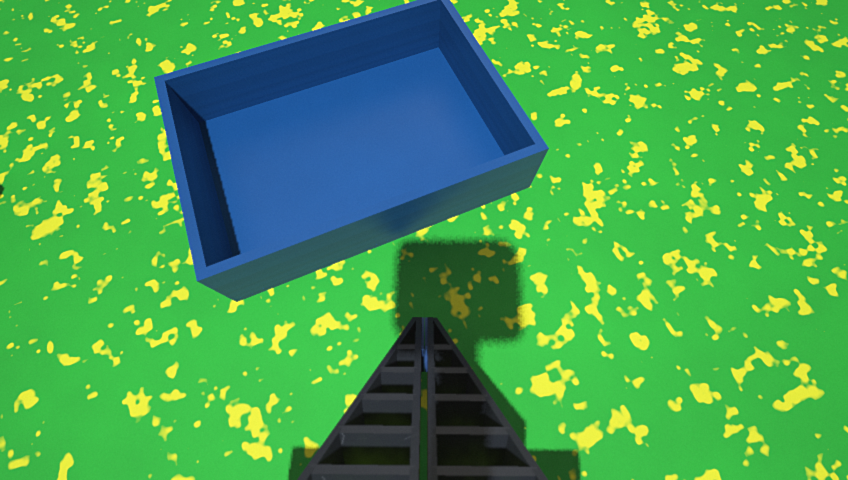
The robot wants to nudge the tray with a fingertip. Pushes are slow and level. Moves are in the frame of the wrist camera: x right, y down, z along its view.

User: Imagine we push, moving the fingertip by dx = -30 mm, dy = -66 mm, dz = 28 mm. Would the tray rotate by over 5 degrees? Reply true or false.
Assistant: false

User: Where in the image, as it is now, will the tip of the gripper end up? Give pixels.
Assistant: (358, 168)

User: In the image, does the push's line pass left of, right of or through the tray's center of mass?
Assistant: Through it
